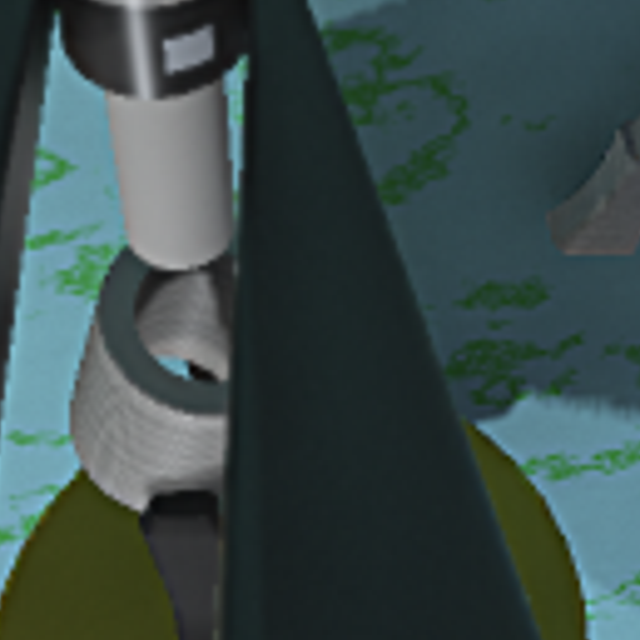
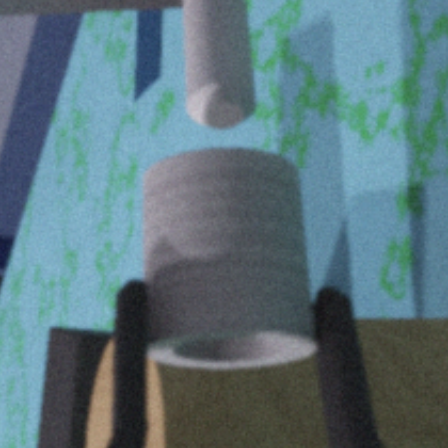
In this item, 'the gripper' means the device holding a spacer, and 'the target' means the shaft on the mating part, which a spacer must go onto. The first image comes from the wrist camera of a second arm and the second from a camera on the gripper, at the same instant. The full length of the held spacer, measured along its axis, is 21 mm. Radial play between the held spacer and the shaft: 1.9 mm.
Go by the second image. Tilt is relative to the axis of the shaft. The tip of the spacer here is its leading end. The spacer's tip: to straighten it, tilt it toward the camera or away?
Away, by 13°.
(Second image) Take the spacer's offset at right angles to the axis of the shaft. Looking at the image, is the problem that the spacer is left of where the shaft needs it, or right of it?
It's left of it.
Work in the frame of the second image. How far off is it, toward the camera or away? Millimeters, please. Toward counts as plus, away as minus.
+1.8 mm
